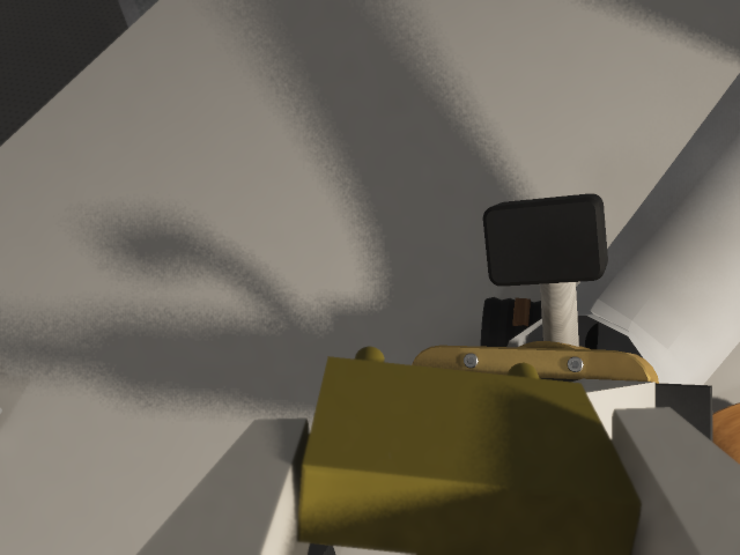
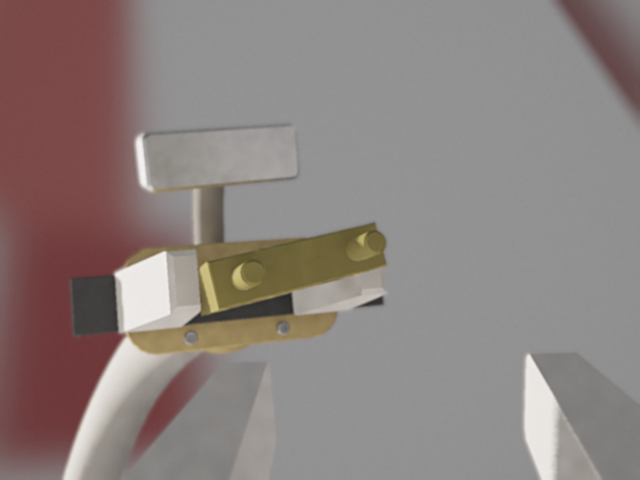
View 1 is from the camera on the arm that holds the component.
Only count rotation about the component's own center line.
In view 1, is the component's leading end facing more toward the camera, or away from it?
away
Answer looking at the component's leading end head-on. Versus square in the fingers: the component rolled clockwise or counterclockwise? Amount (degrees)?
9.2° counterclockwise
